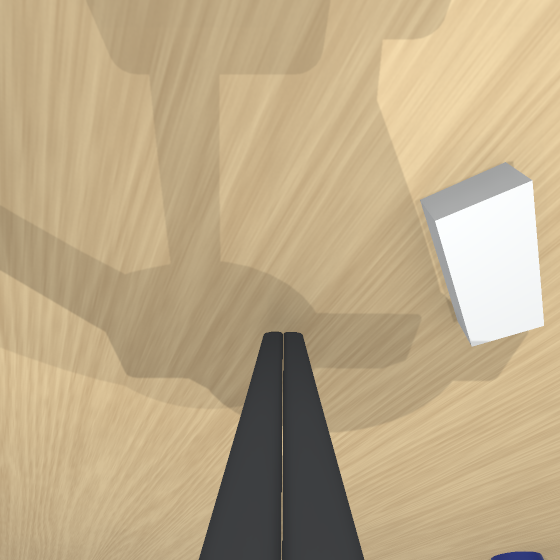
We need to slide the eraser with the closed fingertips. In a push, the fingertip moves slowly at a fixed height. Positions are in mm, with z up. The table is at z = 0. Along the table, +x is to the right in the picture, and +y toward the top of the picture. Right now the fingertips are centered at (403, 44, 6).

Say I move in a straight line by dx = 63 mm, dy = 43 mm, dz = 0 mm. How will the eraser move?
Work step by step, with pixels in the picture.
The push goes from (283, 338) to (507, 237).
In the picture, it goes mostly right.
The center of mass is at (486, 267).
The push's line passes above the center of mass.
Pushing right, above the center of mass, turns it clockwise.
Answer: It slides, and turns clockwise by about 40° (seen from above).
